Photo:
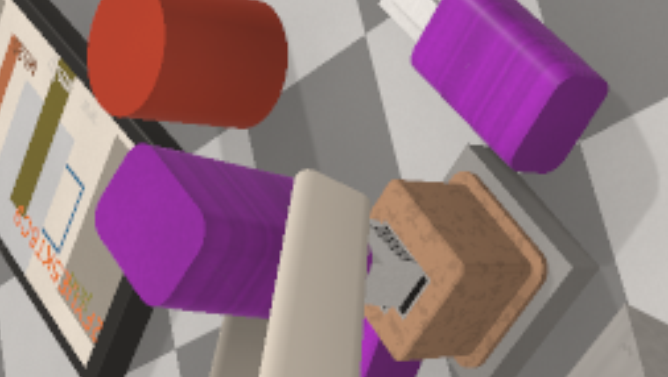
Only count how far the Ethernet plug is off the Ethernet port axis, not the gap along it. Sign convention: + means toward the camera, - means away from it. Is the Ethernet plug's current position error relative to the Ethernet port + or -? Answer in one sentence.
The error is +.
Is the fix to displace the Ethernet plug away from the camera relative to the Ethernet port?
Yes
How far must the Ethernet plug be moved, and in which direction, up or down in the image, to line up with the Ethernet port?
0.8 mm down
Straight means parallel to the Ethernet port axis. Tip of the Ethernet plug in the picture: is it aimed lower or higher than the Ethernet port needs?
lower
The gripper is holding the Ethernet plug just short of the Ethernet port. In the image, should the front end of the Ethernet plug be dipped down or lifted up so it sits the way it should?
up
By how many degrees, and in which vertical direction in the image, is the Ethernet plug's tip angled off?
6° down
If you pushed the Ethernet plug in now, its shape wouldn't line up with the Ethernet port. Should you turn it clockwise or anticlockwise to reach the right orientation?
Turn it clockwise.
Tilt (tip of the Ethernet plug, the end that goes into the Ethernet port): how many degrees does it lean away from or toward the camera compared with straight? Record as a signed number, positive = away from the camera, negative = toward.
7°
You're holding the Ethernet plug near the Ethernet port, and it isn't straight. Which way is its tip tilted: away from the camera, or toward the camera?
away
